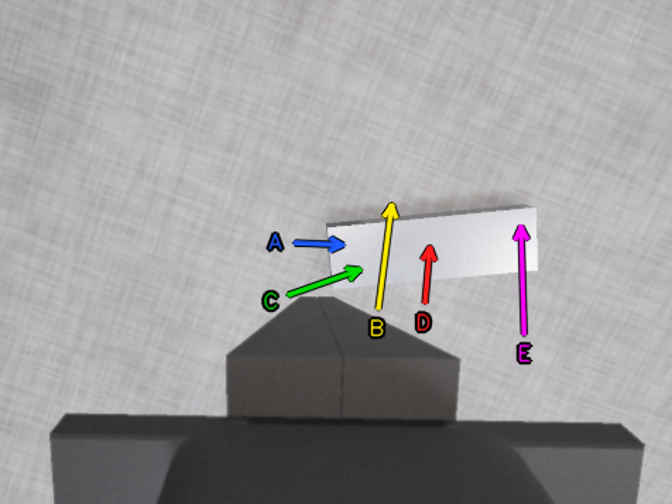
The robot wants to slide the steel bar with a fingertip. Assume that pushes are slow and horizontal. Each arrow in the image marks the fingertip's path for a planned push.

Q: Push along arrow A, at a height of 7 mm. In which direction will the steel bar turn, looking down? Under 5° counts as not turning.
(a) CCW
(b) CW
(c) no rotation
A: c
